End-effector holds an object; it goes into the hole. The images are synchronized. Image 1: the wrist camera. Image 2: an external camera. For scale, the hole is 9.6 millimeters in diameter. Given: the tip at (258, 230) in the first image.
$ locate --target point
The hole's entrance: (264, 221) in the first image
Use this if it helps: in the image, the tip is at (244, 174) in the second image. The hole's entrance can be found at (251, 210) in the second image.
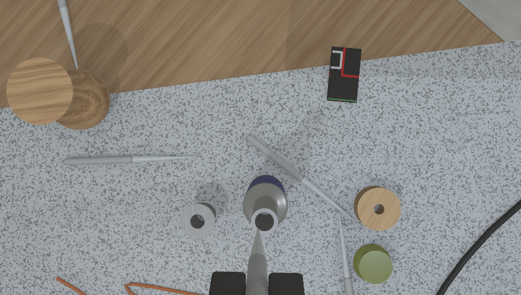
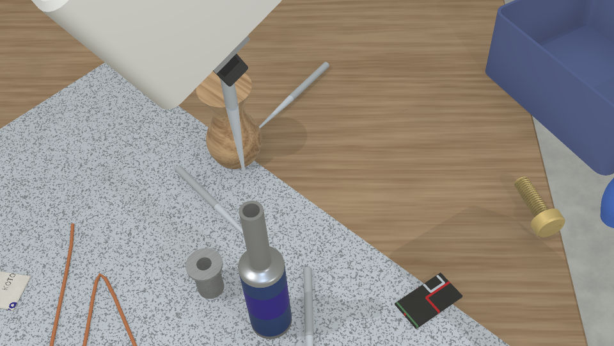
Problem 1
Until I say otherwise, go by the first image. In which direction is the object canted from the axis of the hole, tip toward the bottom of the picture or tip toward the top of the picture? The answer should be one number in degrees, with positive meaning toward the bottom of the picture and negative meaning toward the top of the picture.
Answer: 0

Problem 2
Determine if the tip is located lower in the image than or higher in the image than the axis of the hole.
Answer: Higher

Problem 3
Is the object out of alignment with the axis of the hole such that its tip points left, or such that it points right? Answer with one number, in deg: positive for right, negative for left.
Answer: -1

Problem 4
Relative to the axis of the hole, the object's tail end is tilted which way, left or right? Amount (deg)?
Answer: 1° right
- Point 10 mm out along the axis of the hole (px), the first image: (264, 225)
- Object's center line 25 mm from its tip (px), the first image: (257, 243)
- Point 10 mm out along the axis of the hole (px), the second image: (249, 199)
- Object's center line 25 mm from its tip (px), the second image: (238, 142)
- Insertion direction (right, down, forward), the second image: [0.05, 0.63, 0.77]
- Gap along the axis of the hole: 28 mm
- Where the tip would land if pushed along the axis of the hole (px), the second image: (250, 206)
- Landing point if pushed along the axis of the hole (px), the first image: (259, 219)

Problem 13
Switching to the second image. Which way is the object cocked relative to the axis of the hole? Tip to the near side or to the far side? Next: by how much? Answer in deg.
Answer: 1° to the far side
